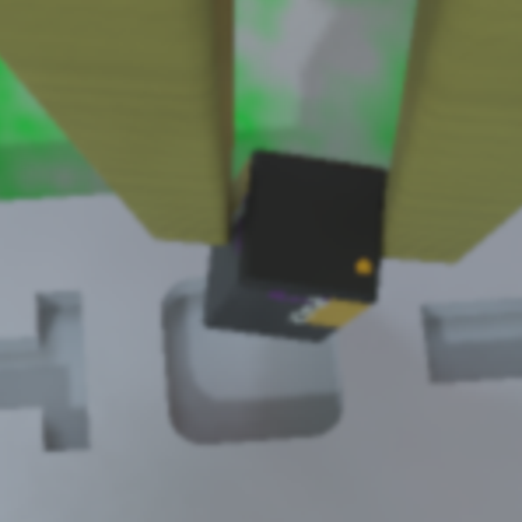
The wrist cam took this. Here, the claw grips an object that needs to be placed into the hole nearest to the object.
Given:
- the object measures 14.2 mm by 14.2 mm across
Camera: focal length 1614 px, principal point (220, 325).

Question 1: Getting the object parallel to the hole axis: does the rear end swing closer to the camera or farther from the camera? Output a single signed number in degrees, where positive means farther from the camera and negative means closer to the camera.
7.4

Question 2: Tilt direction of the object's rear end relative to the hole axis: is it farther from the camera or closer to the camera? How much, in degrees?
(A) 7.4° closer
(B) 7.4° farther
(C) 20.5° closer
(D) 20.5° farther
A

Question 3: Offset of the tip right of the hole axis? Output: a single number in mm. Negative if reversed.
0.5

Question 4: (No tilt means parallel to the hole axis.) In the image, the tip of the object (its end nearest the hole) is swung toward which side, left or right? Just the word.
left

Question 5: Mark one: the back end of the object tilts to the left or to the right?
right

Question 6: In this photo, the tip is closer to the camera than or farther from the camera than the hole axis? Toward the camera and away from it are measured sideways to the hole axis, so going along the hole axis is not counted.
farther

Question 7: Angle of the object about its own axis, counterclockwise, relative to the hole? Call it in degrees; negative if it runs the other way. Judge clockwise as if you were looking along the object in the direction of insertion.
-10.1

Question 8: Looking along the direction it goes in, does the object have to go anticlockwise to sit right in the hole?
Yes
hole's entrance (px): (251, 356)
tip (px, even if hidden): (268, 276)
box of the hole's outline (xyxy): [158, 268, 347, 447]
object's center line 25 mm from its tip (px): (313, 227)
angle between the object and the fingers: 14.8°
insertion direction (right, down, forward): [-0.03, 0.31, 0.95]
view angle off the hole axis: 17.3°
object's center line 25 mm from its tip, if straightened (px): (281, 190)
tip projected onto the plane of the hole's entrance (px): (262, 316)
